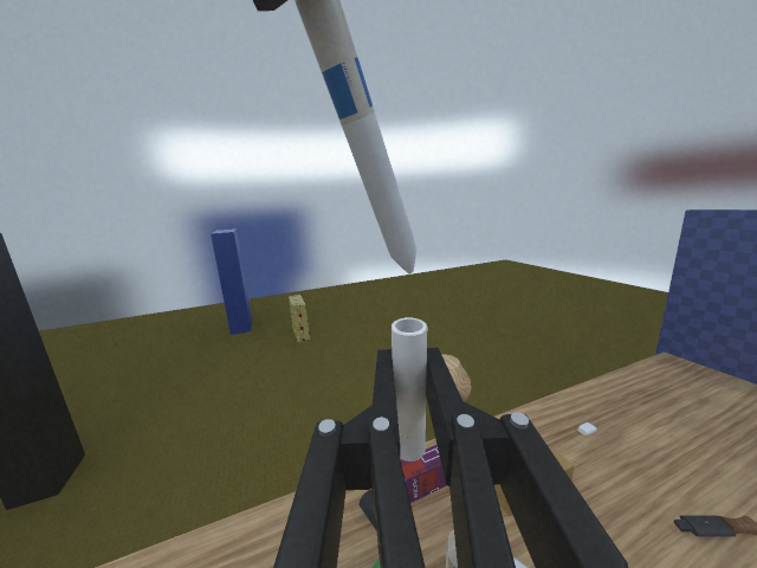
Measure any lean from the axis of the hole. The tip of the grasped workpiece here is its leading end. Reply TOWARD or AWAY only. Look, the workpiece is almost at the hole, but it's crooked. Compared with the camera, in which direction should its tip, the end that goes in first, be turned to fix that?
TOWARD
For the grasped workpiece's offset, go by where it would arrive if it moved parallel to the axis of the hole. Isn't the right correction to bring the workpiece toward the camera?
Yes
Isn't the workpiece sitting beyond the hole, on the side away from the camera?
Yes
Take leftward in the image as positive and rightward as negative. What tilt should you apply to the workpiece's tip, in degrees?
16°
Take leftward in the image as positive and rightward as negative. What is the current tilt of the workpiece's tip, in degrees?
-16°
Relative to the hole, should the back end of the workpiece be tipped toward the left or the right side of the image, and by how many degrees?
Toward the right side, 16 degrees
